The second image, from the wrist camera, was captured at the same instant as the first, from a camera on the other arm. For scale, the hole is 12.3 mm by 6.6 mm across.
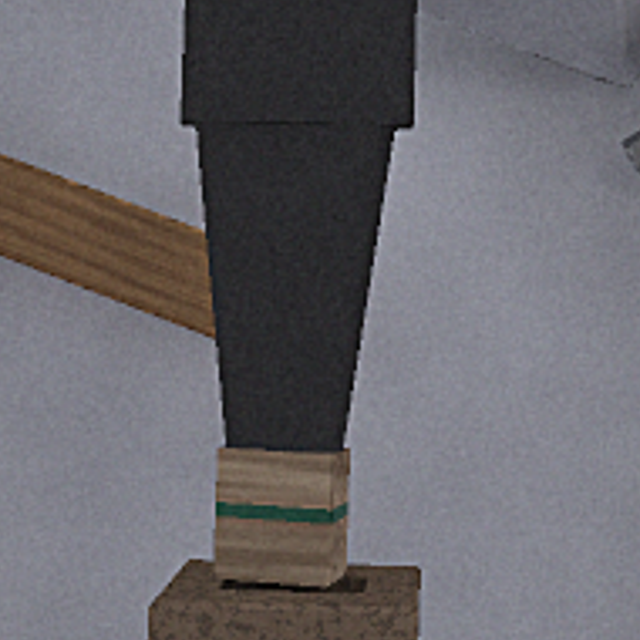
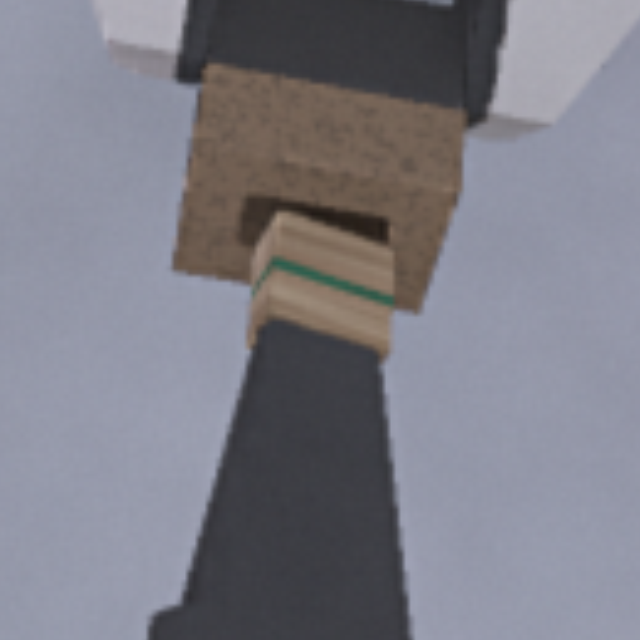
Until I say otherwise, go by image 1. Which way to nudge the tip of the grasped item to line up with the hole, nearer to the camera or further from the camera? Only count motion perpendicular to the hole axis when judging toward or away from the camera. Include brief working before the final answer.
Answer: Image 1: tip at [280, 576], hole at [294, 582]
Image 2: tip at [326, 247], hole at [312, 233]
Let g be the gap along the axis, d the offset away from image 1's camera, and s the offset to the right in image 1
s ≈ -1.3 mm
In image 1 it looks 0.5 mm out along the axis: 0.97 g + 0.23 d = 0.5
In image 2 it looks 1.0 mm out along the axis: 0.73 g + 0.69 d - 0.01 s = 1.0
Solving: g = 0.2 mm, d = 1.2 mm
=> nearer
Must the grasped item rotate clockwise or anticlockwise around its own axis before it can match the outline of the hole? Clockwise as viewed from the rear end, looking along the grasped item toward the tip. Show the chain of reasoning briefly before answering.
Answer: Across its tip, its midline runs from [225, 572] to [335, 581]
Matched to the hole, that would run from [222, 575] to [338, 578]
So it's rolled about 13° clockwise
=> anticlockwise
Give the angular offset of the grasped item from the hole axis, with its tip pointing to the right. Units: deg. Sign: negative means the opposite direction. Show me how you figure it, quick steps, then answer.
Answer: Tip at [280, 576]
30 mm back along its center line: [291, 237]
If it were straight, that would be at [293, 237]
The difference has a component of 2.1 px to the left
At about 11.28 px/mm, that's 2.1 / 11.28 = 0.2 mm
Its rear end leans asin(0.2 / 30) = 0° that way
=> 0
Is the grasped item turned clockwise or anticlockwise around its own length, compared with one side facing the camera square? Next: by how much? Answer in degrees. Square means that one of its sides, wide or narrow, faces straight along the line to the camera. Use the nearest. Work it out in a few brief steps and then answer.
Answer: Across its tip, its midline runs from [225, 572] to [335, 581]
Square to the camera, that would run from [221, 576] to [338, 576]
So it's rolled about 19° clockwise
=> clockwise, 19°
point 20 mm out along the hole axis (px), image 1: [303, 353]
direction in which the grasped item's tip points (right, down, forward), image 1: [-0.03, 1.00, -0.04]
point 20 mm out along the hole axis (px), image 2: [295, 421]
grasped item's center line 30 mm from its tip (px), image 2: [303, 540]
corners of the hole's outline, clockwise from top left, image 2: [246, 193], [392, 220], [376, 272], [234, 246]
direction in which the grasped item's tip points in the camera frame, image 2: [0.02, -0.78, 0.63]
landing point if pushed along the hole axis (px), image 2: [326, 245]
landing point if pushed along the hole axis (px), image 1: [280, 578]
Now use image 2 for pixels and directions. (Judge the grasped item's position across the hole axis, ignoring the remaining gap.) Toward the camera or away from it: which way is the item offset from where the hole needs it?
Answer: Away
